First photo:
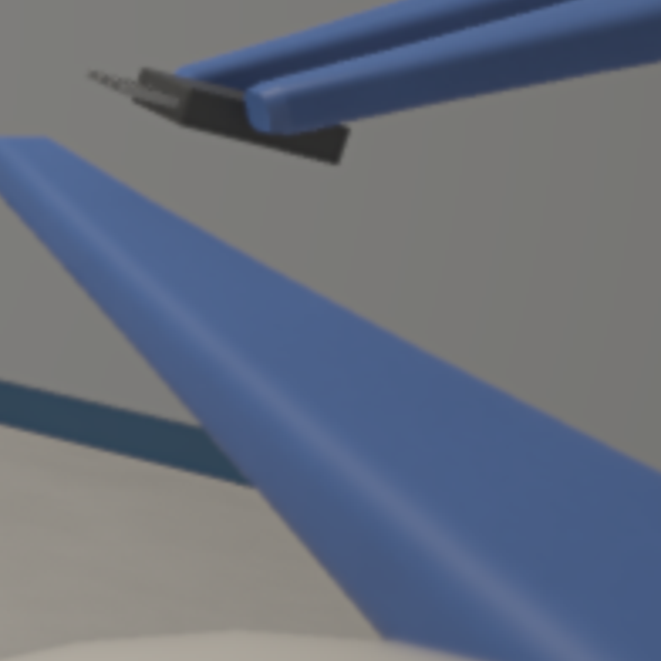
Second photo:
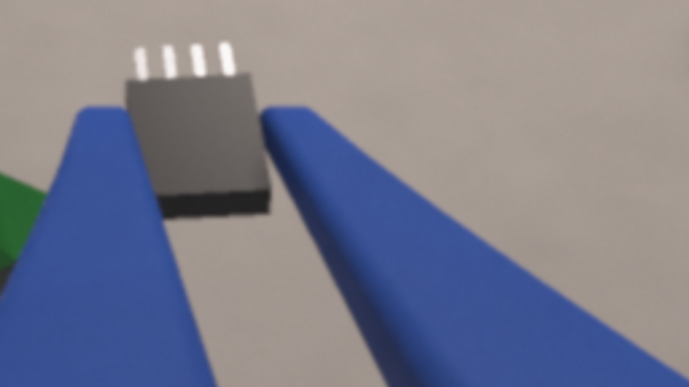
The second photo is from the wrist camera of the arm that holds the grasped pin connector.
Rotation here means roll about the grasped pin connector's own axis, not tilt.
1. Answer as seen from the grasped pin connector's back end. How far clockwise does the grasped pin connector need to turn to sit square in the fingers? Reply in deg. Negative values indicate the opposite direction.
5

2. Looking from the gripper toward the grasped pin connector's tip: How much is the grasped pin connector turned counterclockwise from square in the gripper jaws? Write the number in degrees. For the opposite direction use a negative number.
5

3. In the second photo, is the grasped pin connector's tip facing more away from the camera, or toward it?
Away
